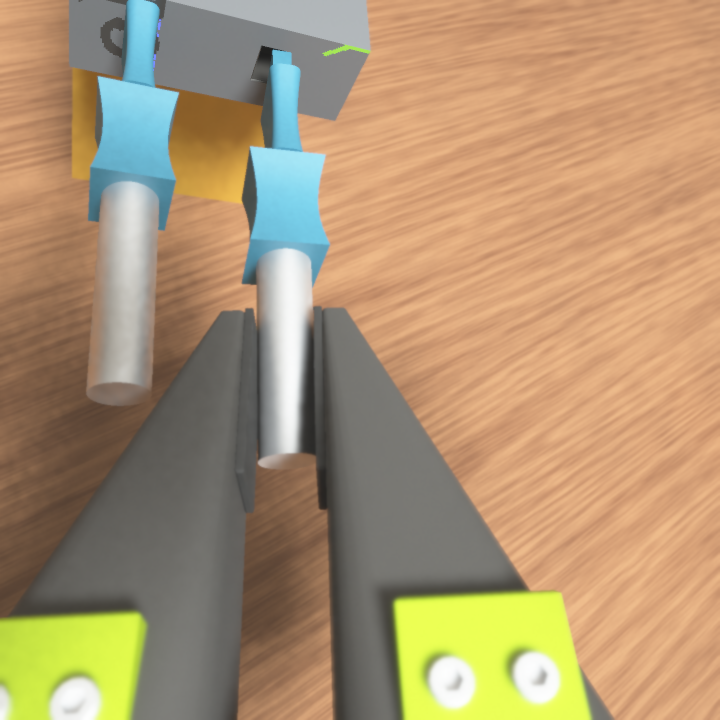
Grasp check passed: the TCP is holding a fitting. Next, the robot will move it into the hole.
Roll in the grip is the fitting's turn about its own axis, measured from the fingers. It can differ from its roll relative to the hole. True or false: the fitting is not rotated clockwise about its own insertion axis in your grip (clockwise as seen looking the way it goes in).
False
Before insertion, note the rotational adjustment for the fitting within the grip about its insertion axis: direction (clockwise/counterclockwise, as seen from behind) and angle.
Counterclockwise, 12°
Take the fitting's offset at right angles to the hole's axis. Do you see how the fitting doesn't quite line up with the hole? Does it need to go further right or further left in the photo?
It needs to go further left.
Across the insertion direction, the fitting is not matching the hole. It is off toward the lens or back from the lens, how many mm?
Toward the lens, 3.3 mm.
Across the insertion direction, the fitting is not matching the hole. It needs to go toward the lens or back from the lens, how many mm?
Back from the lens, 3.3 mm.
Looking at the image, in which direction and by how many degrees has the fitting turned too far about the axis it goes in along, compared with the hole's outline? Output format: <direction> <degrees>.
counterclockwise 7
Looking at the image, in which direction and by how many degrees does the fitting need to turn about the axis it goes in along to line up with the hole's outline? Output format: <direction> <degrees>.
clockwise 7
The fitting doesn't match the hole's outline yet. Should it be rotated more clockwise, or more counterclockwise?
It should be rotated more clockwise.
